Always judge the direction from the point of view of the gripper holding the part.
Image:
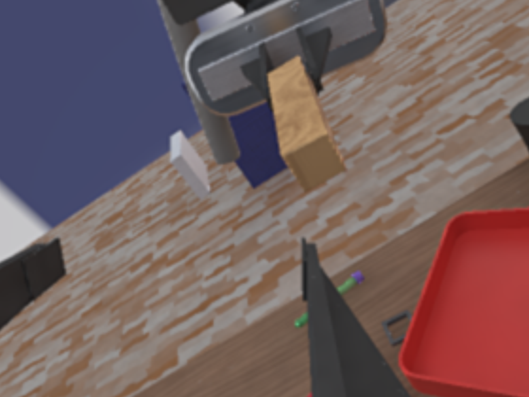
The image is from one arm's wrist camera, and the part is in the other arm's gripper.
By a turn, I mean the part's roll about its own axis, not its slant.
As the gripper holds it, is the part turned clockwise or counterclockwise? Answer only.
clockwise
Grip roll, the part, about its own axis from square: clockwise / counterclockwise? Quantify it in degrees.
clockwise, 7.3°
